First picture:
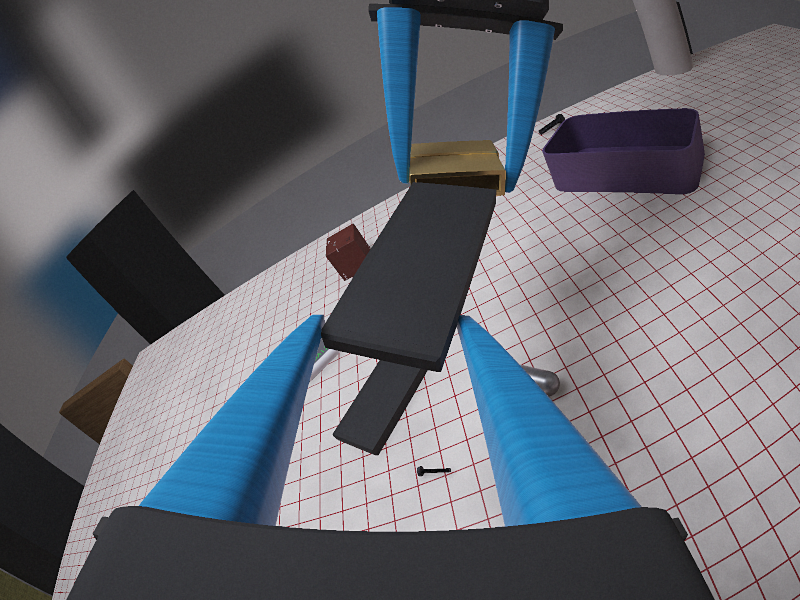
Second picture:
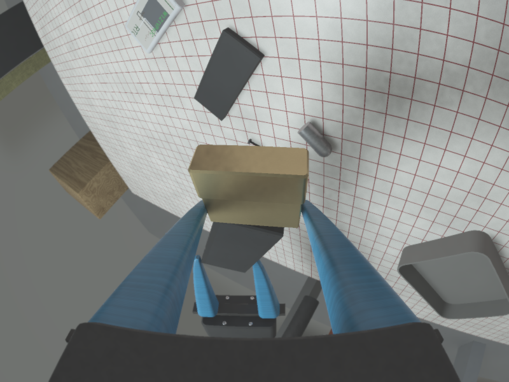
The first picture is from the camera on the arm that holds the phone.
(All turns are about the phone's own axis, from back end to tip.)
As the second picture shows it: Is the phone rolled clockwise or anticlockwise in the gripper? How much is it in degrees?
8° clockwise
